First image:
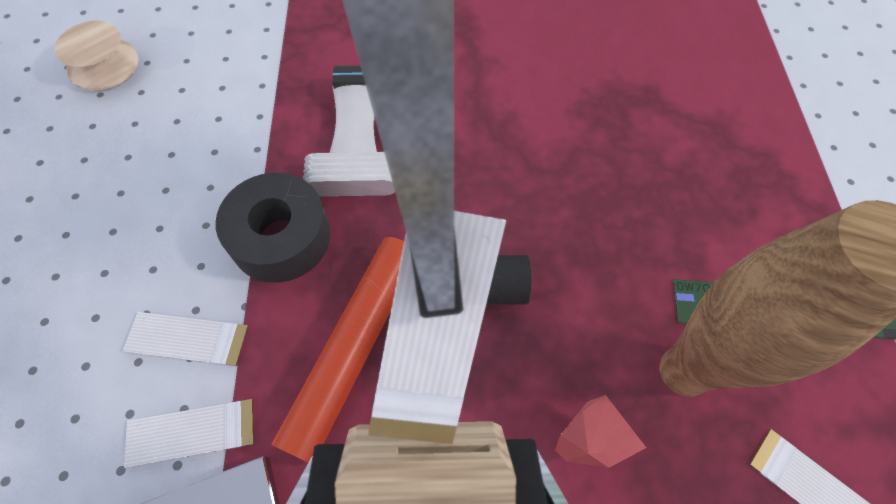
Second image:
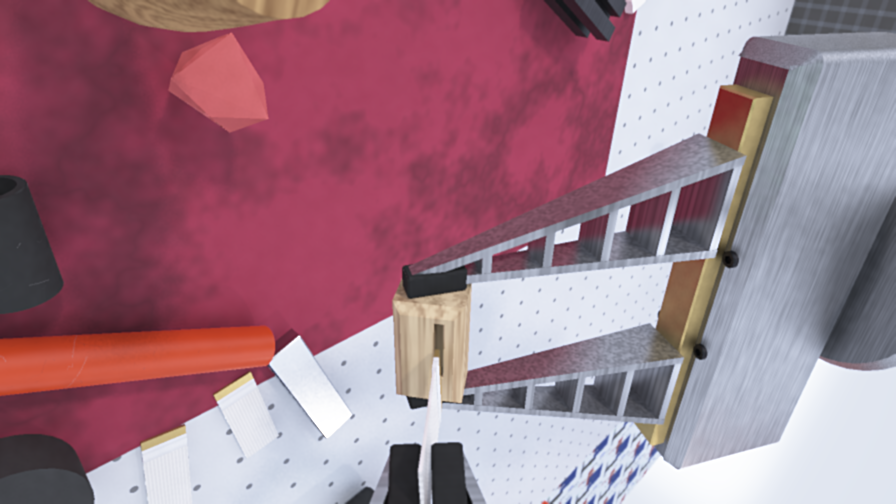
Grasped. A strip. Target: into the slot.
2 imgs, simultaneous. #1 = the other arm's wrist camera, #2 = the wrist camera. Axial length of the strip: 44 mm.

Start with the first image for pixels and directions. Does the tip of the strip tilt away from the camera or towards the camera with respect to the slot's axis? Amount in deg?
Away, 6°
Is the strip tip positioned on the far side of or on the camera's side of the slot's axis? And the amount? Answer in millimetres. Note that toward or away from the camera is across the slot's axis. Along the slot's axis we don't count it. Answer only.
Camera's side, 1 mm
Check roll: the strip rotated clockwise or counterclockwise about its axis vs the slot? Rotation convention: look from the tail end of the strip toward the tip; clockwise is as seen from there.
Counterclockwise
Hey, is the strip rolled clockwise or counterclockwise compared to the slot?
Counterclockwise
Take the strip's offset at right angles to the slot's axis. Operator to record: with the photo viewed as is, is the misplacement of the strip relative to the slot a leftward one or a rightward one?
Leftward
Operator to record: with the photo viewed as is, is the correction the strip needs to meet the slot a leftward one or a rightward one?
Rightward
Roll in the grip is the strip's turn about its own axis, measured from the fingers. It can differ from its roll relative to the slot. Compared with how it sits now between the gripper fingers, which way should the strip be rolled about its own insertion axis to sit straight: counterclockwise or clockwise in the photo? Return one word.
clockwise
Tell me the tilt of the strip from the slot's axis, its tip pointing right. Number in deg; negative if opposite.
-11
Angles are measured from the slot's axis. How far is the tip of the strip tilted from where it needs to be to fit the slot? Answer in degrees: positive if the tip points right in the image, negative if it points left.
-11°
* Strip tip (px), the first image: (410, 438)
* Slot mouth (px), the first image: (443, 448)
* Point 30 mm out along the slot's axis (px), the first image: (442, 294)
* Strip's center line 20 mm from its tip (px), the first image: (431, 341)
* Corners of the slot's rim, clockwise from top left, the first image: (397, 446), (488, 443), (489, 450), (397, 453)
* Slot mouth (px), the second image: (438, 351)
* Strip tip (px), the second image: (438, 377)
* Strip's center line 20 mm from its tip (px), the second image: (432, 425)
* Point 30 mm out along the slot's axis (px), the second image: (413, 445)
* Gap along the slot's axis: 3 mm
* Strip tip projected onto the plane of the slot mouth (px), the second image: (440, 370)
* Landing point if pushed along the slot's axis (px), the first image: (411, 451)
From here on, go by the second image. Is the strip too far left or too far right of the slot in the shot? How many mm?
Right, 2 mm
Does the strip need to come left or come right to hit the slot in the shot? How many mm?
Left, 2 mm
